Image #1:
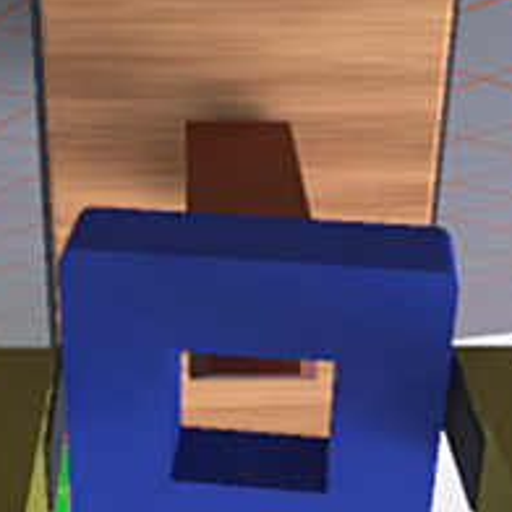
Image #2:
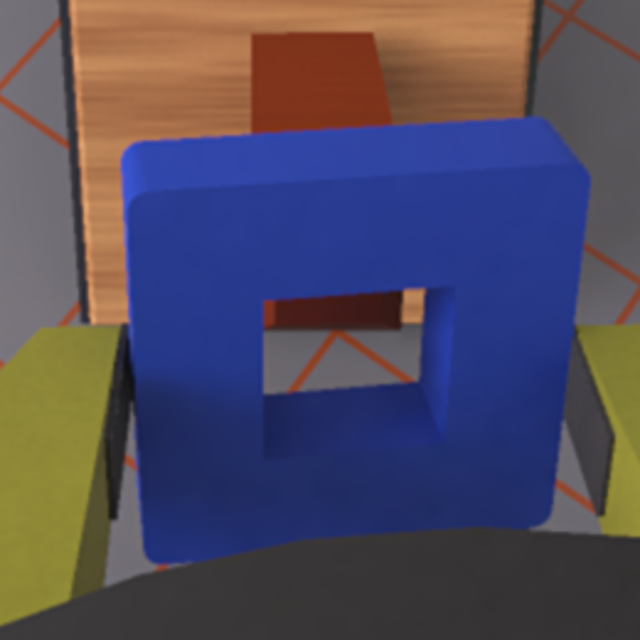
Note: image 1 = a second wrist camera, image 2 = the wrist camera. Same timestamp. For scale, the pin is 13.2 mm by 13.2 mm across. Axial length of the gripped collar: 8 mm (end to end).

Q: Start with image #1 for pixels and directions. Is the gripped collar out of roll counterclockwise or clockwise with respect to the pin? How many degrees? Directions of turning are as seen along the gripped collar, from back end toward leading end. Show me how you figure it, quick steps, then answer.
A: Across its leading end, its midline runs from [83, 357] to [435, 383]
Matched to the pin, that would run from [83, 357] to [435, 383]
So it's rolled about 0°
So: 0°
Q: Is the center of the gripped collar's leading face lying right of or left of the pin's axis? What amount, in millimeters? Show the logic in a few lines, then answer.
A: Leading end at [256, 370], pin at [255, 337]
Gap along the axis ≈ 5.7 mm
Pushed straight on, it lands at [253, 337]
Its miss has a component of 2.9 px left
Scale that way ≈ 10.1 px/mm
Offset = 2.9 / 10.1 = 0.3 mm
So: left, 0.3 mm
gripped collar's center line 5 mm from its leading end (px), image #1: [252, 401]
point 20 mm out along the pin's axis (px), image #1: [270, 465]
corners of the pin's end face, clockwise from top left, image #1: [209, 297], [304, 297], [300, 375], [208, 375]
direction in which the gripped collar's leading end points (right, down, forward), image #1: [0.12, -0.45, 0.88]
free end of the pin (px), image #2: [329, 278]
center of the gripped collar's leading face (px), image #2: [336, 314]
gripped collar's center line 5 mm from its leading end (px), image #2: [348, 349]
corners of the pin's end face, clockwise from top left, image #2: [275, 231], [385, 230], [381, 324], [274, 324]
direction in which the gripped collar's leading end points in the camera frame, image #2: [-0.15, -0.44, 0.89]
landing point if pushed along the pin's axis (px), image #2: [332, 278]
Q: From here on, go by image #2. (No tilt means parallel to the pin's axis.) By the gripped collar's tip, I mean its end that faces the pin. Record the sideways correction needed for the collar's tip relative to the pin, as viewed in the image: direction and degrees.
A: Right, 8°
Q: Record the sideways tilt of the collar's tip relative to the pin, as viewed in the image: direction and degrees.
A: Left, 8°
